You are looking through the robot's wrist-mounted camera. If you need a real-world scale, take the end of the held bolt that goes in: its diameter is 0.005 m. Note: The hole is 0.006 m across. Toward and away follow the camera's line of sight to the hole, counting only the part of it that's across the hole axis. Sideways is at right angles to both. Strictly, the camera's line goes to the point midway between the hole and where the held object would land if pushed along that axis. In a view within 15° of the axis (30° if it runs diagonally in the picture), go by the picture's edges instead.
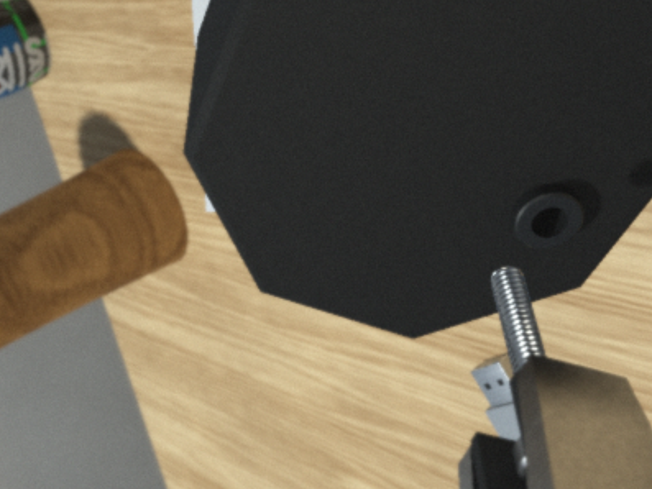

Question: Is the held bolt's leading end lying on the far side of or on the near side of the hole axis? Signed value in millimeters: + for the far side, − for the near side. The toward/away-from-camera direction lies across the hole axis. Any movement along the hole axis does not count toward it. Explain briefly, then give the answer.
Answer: Tip at [506, 277], hole at [549, 222]
Gap along the axis ≈ 17.3 mm
Pushed straight in, it lands at [486, 213]
Its miss has a component of 31.0 px to the near side
Scale that way ≈ 4.81 px/mm
Offset = 31.0 / 4.81 = 6.4 mm
=> -6.4
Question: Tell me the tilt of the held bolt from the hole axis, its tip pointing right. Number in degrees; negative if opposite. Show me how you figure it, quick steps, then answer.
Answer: Tip at [506, 277]
10 mm back along its center line: [518, 322]
If it were straight, that would be at [519, 319]
The difference has a component of 2.1 px left
At about 7.23 px/mm, that's 2.1 / 7.23 = 0.3 mm
Its tail end leans asin(0.3 / 10) = 2° that way, so its tip points right
=> 2
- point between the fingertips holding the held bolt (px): [536, 416]
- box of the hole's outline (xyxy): [531, 207, 568, 237]
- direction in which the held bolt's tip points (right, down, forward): [0.03, -0.72, 0.69]
